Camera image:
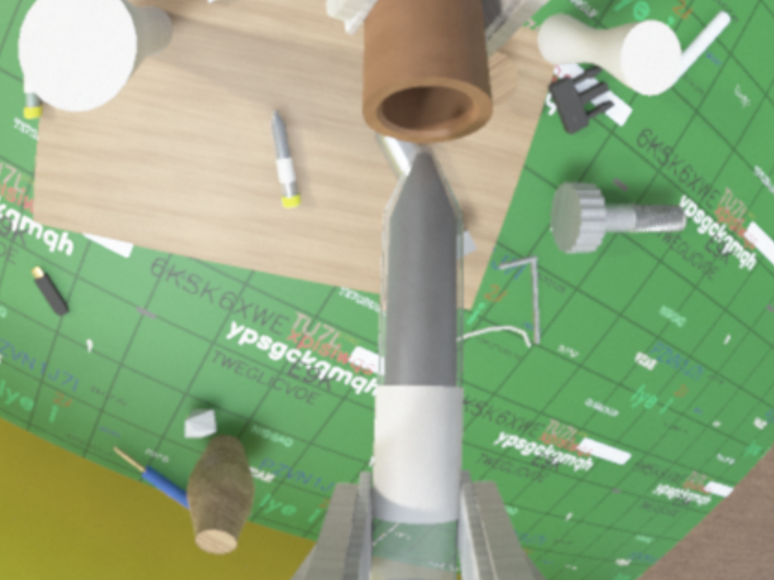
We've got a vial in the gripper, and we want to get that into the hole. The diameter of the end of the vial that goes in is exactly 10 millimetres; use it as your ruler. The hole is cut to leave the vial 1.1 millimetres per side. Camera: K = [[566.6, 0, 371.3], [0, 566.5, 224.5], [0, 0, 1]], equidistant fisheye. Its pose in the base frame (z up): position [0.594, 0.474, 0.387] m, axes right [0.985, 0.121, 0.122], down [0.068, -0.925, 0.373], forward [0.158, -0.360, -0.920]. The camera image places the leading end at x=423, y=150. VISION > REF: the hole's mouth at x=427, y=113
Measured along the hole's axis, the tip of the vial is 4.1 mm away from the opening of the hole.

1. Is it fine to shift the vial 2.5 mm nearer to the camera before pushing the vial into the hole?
Yes. It's already straight, so go ahead.
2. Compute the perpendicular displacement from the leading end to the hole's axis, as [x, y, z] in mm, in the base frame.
[0.0, 1.7, 2.0]
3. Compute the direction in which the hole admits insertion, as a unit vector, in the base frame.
[0.00, 0.76, -0.65]
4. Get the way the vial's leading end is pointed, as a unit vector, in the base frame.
[0.03, 0.76, -0.64]
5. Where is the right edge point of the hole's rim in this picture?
x=474, y=112
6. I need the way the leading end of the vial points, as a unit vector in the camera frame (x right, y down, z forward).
[0.04, -0.95, 0.32]
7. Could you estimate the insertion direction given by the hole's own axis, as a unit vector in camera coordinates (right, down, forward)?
[0.01, -0.95, 0.33]
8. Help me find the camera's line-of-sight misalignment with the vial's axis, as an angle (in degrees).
64°
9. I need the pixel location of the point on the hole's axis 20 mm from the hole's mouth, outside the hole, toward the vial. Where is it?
x=431, y=262
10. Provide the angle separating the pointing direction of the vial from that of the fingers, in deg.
69°
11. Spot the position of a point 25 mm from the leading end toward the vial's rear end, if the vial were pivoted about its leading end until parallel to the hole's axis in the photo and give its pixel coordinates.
x=426, y=342
